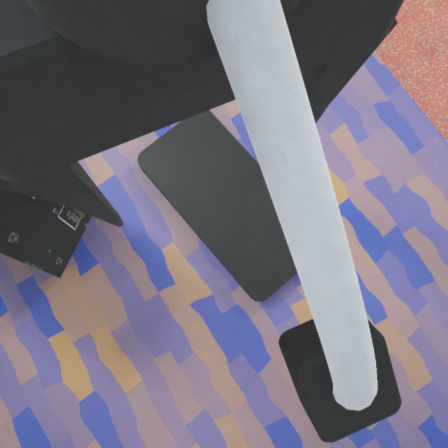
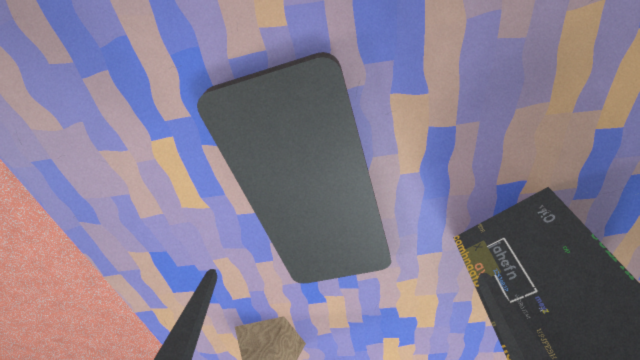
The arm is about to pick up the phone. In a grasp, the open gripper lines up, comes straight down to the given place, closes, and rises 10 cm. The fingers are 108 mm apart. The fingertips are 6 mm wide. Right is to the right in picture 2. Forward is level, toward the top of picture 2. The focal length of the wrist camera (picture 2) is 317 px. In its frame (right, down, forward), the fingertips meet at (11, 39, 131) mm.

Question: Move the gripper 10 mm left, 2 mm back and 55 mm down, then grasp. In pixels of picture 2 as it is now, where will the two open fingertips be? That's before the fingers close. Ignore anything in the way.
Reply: (227, 193) and (420, 195)

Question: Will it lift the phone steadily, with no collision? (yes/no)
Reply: yes

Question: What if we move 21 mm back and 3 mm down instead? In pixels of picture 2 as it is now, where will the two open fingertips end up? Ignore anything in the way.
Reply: (227, 296) and (462, 299)

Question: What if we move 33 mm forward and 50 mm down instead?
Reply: (232, 144) and (457, 146)

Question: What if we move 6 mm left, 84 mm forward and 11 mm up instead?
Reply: (110, 80) and (577, 83)

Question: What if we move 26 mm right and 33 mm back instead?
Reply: (284, 318) and (513, 322)
